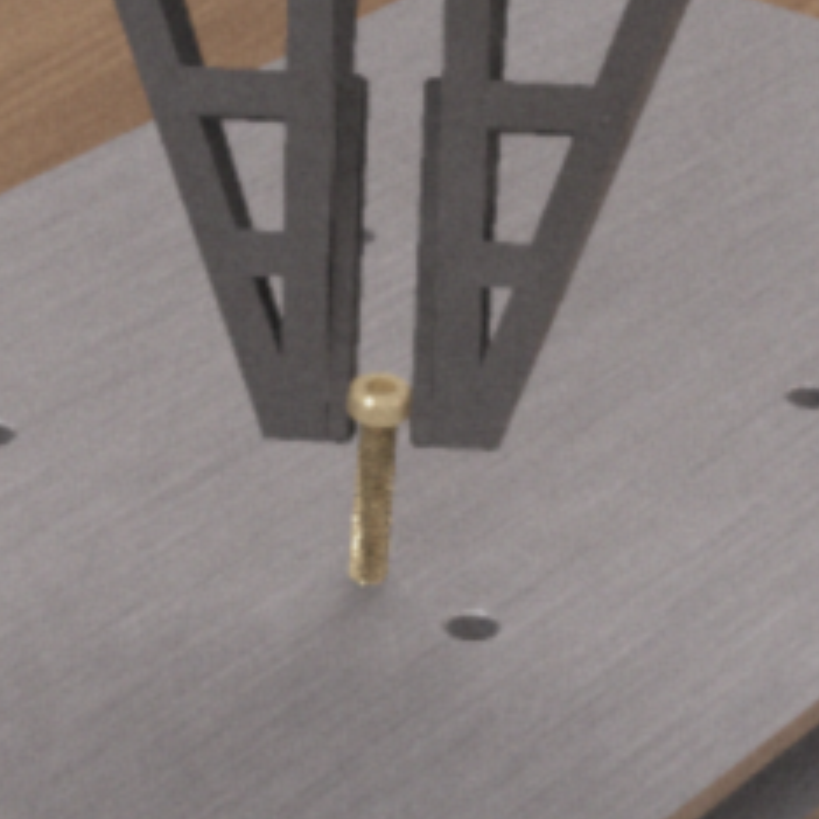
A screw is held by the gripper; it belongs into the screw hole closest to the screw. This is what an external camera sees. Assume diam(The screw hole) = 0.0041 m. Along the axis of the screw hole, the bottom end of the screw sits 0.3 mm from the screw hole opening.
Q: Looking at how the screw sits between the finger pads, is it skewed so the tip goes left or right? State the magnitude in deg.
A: left, 5°
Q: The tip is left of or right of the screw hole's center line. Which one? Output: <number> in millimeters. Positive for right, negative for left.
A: -8.0
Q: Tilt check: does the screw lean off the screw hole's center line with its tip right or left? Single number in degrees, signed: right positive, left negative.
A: -3
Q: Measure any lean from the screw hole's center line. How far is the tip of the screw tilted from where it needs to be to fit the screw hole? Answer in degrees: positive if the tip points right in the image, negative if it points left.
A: -3°
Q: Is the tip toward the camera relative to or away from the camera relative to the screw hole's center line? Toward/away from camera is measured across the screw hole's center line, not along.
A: away
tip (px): (368, 574)
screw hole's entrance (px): (472, 625)
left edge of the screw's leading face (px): (348, 573)
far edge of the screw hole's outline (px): (472, 611)
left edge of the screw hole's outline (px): (445, 624)
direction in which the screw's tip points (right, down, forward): [-0.10, 0.79, 0.60]
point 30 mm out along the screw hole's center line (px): (484, 262)
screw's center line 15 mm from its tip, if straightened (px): (371, 399)
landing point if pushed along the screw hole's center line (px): (368, 577)
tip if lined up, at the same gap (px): (472, 622)
